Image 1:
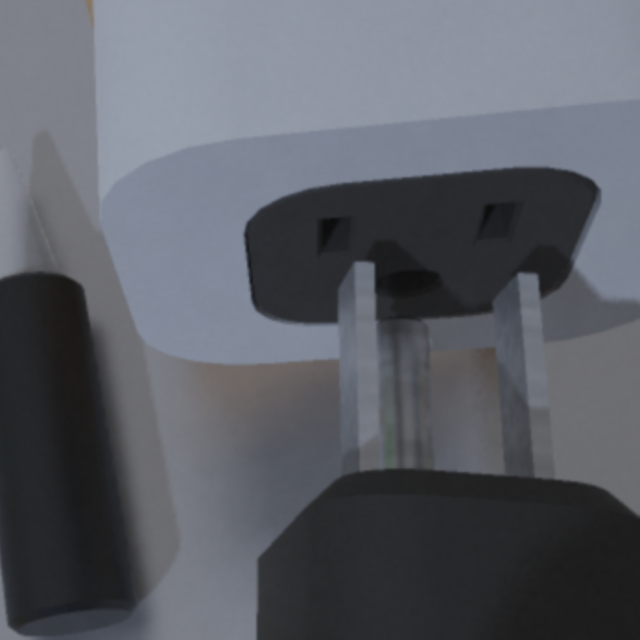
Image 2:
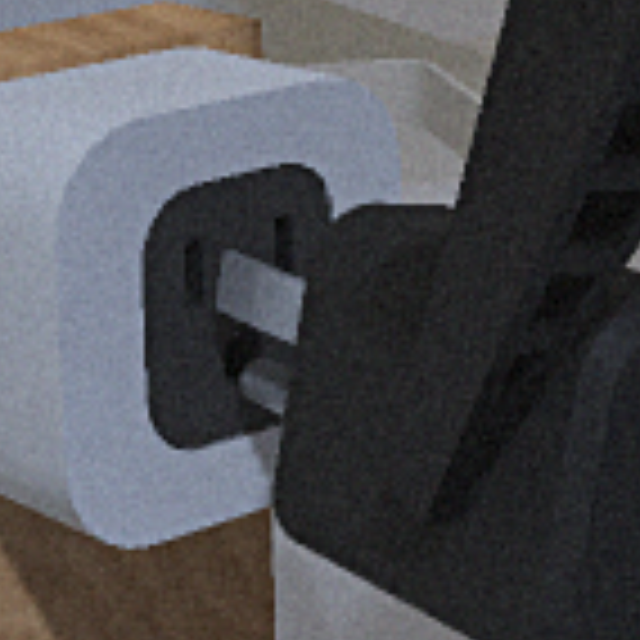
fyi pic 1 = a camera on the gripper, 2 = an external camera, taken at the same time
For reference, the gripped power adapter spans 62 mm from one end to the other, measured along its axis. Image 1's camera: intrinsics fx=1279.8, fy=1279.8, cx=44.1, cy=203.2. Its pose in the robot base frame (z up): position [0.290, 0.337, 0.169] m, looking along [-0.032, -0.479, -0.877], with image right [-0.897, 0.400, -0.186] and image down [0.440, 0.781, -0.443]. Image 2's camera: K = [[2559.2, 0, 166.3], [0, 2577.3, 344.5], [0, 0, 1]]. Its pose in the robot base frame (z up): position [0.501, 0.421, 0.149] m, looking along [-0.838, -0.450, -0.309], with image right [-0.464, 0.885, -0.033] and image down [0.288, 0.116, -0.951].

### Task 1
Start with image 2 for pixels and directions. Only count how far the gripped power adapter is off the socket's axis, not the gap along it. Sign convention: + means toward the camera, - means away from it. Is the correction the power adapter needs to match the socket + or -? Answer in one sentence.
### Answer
The correction is +.
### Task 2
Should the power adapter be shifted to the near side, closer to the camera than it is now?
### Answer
Yes
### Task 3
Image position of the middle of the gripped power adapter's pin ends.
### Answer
x=263, y=325
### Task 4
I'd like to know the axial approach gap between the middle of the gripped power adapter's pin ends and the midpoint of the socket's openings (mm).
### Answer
3.4 mm
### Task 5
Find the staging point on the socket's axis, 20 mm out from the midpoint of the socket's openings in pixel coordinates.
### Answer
x=367, y=347
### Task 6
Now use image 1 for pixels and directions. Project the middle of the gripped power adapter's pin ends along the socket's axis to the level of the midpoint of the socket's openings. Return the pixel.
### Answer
x=412, y=263
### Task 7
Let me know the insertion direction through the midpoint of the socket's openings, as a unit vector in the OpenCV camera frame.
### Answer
[-0.01, -0.89, 0.45]
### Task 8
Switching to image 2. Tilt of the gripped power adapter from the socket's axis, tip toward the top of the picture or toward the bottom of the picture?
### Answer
up
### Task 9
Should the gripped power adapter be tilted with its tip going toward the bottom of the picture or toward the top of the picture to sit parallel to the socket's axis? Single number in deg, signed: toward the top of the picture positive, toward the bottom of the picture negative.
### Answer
-3.6
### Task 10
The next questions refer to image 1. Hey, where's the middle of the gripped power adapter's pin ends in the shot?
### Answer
x=417, y=299
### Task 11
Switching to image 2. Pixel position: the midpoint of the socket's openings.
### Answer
x=242, y=307
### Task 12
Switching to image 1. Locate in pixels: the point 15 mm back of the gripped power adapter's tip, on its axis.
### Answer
x=425, y=477
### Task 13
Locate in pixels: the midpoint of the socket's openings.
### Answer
x=412, y=257
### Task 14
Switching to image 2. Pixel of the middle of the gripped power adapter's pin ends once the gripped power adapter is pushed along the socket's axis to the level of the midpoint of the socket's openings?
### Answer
x=243, y=318
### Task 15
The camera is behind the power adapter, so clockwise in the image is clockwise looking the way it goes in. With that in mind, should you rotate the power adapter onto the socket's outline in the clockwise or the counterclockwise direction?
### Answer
Rotate it in the counterclockwise direction.
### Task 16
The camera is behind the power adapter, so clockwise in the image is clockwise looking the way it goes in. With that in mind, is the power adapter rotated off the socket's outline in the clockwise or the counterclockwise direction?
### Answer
It's rotated off in the clockwise direction.
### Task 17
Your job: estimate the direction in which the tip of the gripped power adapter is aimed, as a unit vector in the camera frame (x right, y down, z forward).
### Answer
[-0.55, -0.26, 0.79]
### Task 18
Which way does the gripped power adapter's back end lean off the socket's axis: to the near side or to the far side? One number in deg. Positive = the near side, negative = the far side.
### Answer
+4.1
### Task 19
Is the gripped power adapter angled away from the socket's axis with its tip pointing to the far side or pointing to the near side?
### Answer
far side
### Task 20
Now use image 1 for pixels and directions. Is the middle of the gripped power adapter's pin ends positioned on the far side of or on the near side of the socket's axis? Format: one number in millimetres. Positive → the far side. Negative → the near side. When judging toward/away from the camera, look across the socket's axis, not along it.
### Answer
+1.3
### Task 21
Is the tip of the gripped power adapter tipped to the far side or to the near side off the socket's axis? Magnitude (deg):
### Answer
near side, 0.8°
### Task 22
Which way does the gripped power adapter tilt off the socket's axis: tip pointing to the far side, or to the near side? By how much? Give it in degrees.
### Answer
near side, 0.8°
